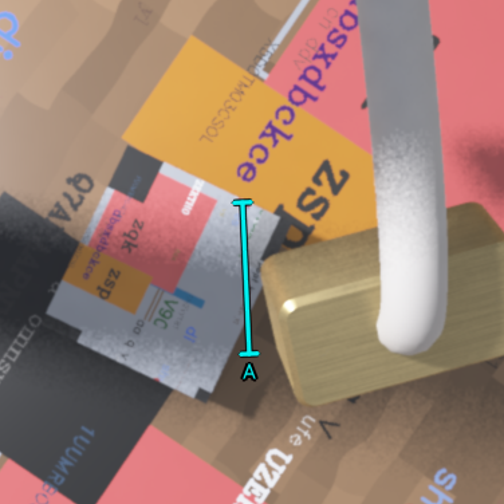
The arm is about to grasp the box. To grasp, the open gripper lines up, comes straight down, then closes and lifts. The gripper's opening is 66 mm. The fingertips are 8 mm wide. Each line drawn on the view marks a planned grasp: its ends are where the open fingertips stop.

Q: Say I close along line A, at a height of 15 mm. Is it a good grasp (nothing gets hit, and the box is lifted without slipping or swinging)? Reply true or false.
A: false
